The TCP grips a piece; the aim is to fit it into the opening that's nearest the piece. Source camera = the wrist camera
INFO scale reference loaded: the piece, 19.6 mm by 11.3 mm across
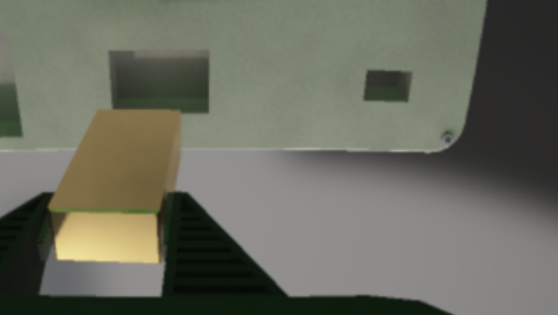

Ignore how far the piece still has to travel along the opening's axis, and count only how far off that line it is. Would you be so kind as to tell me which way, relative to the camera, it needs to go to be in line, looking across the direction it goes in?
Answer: Toward the camera

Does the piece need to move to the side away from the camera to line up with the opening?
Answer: No

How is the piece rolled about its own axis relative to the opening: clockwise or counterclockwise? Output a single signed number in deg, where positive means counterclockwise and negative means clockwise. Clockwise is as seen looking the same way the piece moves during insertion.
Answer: 0

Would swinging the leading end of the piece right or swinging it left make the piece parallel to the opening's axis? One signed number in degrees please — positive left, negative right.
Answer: 3

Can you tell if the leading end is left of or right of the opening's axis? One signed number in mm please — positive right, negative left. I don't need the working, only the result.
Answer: -3

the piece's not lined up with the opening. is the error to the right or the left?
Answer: to the left
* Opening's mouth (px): (159, 82)
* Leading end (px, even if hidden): (140, 130)
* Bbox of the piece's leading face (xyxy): [100, 110, 179, 150]
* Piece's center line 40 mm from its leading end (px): (110, 219)
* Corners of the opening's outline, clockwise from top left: (108, 50), (209, 49), (209, 113), (112, 114)
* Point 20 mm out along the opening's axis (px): (154, 111)
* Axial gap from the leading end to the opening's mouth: 27 mm
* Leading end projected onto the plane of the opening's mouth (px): (148, 88)
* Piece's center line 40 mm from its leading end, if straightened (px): (121, 226)
